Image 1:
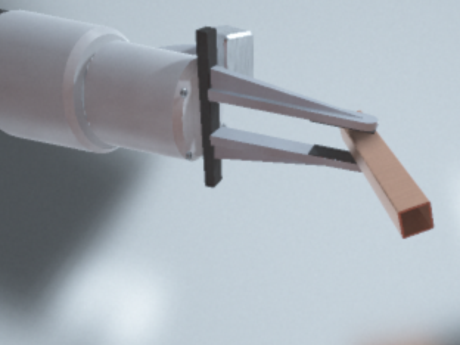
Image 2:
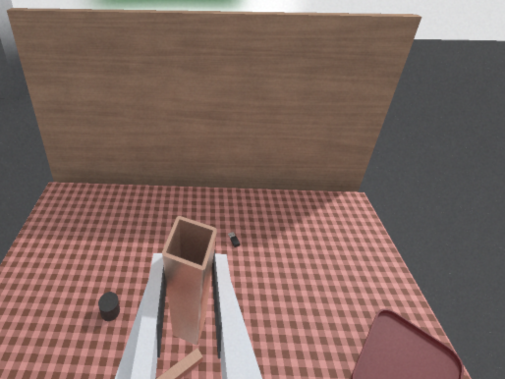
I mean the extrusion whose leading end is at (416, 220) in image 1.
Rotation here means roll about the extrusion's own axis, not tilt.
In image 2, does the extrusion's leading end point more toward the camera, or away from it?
Away
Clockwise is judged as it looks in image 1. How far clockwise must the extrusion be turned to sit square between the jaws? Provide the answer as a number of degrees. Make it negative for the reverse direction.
+19
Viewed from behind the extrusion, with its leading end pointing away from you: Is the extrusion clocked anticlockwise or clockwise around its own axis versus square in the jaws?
Clockwise
